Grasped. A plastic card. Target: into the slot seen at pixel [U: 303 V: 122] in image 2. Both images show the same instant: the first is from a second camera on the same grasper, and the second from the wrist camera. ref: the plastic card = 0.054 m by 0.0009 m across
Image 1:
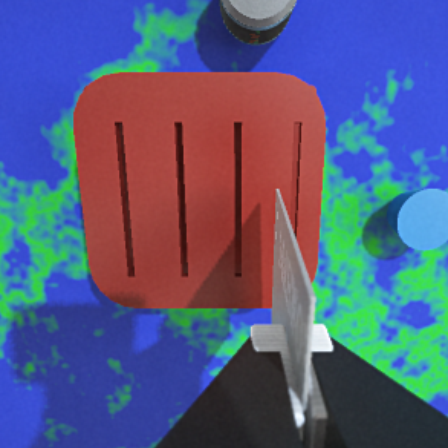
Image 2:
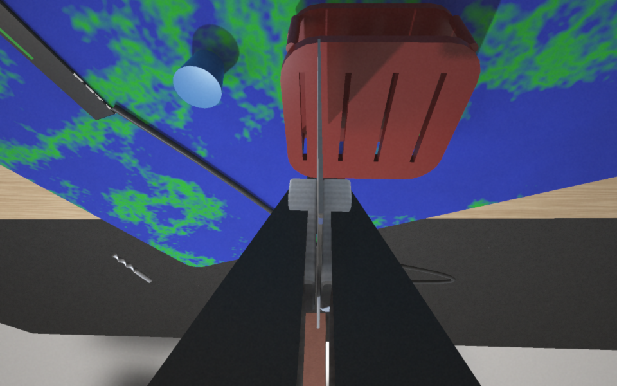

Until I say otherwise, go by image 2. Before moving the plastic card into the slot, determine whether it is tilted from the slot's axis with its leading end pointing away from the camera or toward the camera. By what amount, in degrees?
Away, 6 deg
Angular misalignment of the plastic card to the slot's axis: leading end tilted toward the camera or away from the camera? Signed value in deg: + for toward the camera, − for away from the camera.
-6
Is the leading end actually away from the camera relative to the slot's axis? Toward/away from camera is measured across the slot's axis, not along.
No
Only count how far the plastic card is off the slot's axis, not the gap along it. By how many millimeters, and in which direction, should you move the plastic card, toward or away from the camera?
20.4 mm away from the camera
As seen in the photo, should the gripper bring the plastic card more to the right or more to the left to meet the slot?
It should bring it more to the left.
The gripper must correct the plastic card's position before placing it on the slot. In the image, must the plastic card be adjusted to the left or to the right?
To the left
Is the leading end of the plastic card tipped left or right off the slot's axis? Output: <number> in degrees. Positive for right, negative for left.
-1
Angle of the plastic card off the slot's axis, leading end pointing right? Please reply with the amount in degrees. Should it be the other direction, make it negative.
-1
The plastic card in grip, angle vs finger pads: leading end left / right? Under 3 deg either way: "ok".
ok
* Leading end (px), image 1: (274, 264)
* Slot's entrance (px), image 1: (294, 204)
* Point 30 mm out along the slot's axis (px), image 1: (306, 215)
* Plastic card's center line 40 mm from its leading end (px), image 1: (282, 316)
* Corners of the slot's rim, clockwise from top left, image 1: (294, 122), (301, 122), (294, 277), (287, 277)
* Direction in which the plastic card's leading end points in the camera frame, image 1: [0.02, -0.43, 0.90]
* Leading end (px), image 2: (318, 104)
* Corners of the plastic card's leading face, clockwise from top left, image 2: (317, 42), (320, 42), (318, 150), (317, 150)
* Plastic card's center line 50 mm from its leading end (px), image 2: (318, 182)
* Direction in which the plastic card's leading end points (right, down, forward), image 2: [0.02, -0.72, 0.70]
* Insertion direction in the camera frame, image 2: [0.04, -0.79, 0.62]
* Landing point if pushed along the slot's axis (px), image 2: (318, 88)
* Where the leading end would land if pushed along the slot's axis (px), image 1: (272, 257)
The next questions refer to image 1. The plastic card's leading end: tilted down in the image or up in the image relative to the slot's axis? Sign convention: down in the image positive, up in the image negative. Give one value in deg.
-6
